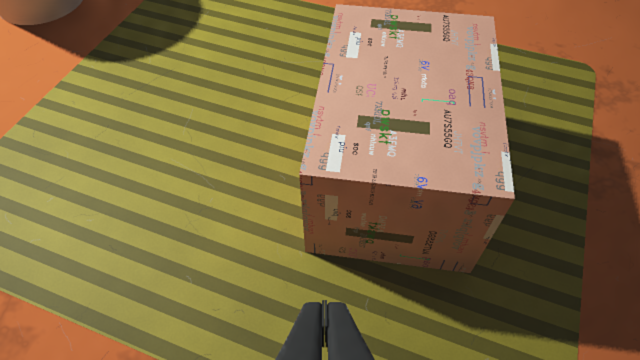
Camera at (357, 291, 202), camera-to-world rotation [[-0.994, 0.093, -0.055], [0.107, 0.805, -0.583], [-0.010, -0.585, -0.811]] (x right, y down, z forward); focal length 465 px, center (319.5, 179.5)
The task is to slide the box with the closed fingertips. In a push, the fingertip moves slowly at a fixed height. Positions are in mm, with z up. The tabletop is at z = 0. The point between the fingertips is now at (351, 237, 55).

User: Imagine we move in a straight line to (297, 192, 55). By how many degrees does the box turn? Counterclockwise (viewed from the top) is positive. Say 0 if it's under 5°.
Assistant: 9

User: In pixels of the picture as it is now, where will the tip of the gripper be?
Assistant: (449, 182)

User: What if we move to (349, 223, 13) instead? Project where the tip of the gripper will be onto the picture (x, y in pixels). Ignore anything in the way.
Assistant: (325, 313)

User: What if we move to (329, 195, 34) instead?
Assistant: (364, 224)

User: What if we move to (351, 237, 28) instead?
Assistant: (324, 335)
